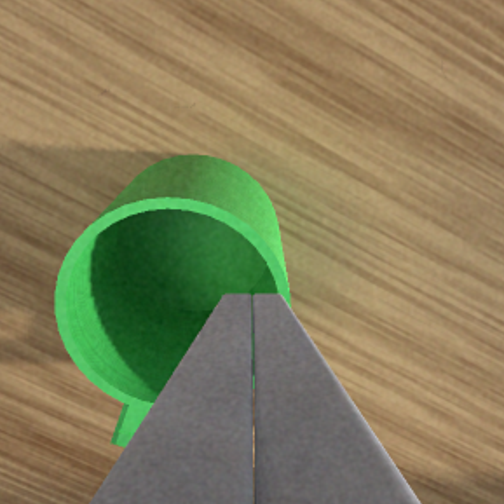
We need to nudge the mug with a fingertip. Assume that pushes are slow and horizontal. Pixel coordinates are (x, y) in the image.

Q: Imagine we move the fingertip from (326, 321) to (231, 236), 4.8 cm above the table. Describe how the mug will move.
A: It slides, and turns counterclockwise by about 40° (seen from above).
